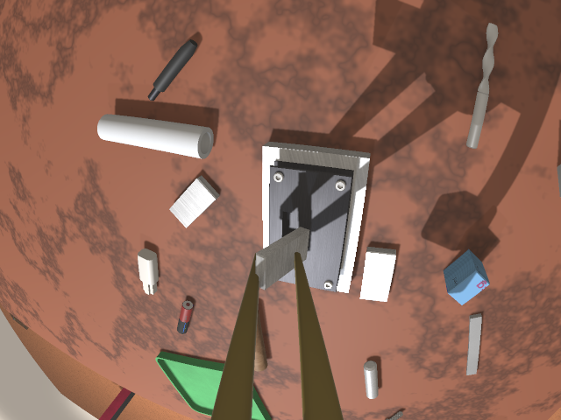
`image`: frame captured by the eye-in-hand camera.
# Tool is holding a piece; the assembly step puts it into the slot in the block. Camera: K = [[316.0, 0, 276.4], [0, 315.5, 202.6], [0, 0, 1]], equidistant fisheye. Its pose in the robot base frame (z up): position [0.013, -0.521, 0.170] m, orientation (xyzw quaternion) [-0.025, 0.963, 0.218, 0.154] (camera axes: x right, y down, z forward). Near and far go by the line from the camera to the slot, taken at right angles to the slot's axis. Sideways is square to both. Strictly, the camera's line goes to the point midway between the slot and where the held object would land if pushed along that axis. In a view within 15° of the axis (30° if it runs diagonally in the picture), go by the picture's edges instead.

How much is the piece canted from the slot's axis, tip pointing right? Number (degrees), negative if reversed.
+19
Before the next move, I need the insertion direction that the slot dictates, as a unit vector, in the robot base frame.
[0.00, 0.00, -1.00]
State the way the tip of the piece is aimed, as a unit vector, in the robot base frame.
[-0.32, 0.10, -0.94]
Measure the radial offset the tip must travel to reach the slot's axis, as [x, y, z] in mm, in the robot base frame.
[9.1, -6.8, 0.0]
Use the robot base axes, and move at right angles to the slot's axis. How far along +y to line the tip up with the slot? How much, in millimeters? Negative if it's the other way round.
-6.8
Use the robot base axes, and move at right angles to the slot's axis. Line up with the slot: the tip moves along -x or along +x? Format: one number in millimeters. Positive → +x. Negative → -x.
+9.1
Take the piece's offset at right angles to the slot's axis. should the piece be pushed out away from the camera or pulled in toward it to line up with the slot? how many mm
pulled in toward the camera, 2.8 mm
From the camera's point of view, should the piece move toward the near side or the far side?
Toward the near side.
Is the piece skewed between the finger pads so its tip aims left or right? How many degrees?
36 degrees right
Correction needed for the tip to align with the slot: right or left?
left
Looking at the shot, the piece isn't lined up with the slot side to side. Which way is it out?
Right
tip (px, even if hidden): [303, 242]
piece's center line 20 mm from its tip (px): [283, 256]
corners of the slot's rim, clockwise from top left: [282, 211], [297, 213], [295, 245], [281, 243]
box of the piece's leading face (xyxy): [299, 227, 309, 257]
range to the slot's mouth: 18.0 cm
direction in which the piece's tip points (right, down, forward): [0.59, -0.26, 0.76]
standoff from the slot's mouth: 1.7 mm
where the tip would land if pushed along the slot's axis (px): [304, 241]
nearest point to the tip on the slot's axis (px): [288, 230]
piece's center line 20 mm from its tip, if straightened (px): [294, 262]
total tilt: 19 degrees
